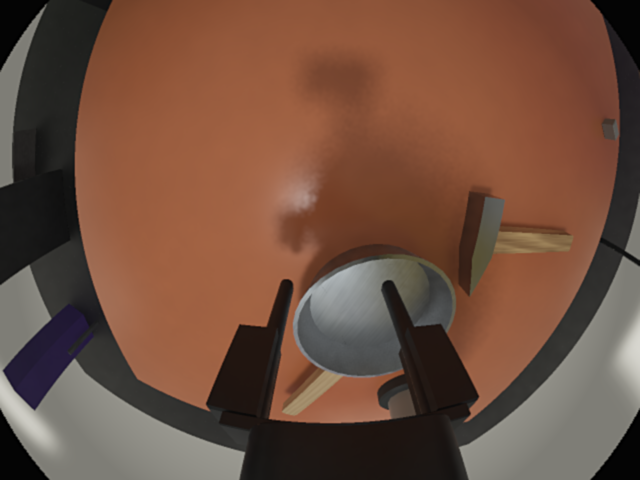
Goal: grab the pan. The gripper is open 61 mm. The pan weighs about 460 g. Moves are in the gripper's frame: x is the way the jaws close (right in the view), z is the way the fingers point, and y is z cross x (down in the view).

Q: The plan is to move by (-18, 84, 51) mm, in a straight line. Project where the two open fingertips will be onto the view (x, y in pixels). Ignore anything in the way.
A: (287, 323) and (343, 324)

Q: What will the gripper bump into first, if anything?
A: The pan
